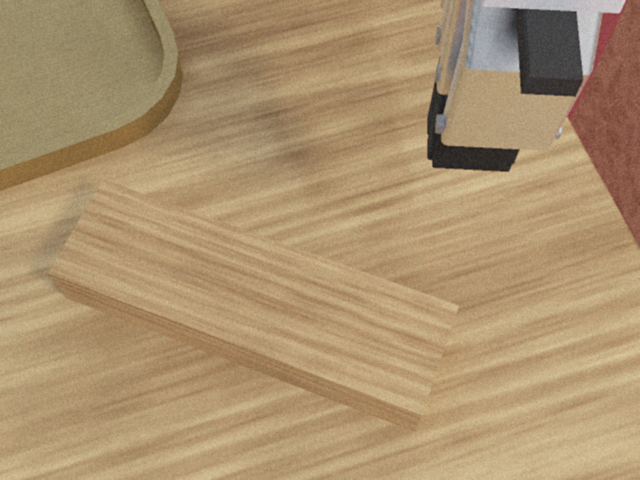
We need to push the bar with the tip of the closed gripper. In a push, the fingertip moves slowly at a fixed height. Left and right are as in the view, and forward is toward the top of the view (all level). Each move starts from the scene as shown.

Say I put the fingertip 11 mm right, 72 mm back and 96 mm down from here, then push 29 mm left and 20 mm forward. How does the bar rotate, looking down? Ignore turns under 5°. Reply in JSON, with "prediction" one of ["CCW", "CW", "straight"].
{"prediction": "straight"}

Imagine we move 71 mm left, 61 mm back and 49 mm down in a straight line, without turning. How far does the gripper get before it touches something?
All the way

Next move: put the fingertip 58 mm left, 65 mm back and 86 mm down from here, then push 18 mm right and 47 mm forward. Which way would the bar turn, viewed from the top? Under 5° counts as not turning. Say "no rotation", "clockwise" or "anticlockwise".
anticlockwise

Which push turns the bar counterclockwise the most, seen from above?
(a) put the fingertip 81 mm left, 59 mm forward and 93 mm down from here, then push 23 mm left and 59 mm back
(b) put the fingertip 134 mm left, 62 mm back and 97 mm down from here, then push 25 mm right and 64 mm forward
(a)

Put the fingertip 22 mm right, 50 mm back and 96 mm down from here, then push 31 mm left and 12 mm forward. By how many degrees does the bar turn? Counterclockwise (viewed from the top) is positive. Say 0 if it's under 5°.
0

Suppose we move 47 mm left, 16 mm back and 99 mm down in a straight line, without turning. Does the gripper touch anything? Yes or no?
Yes
